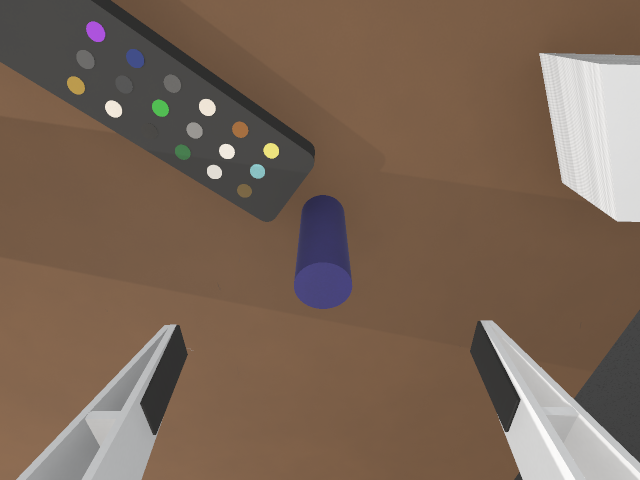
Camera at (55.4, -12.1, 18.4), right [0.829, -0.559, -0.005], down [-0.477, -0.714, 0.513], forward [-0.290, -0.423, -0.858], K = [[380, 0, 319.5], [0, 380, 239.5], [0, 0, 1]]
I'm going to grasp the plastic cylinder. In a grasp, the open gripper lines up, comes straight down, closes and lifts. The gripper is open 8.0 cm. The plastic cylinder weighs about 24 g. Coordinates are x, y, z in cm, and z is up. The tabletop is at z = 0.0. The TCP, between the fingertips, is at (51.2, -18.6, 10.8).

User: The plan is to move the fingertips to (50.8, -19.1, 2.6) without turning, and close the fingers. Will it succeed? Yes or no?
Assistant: Yes
